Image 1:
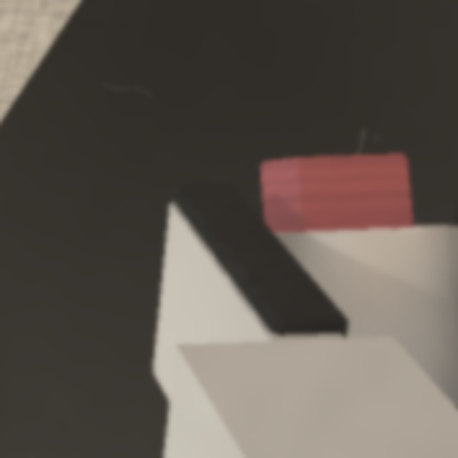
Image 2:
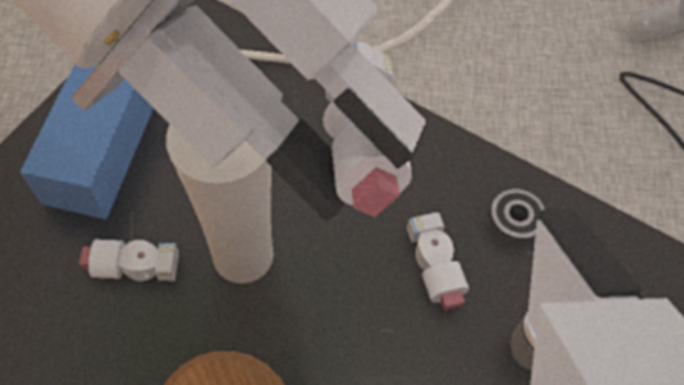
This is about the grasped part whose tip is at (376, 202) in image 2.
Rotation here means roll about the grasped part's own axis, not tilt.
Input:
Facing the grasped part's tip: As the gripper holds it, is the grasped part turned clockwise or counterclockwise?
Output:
Counterclockwise
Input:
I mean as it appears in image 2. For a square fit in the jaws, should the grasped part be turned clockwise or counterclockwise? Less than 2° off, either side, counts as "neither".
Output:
Clockwise
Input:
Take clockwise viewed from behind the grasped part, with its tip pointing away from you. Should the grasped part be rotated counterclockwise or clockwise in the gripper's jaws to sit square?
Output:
Counterclockwise
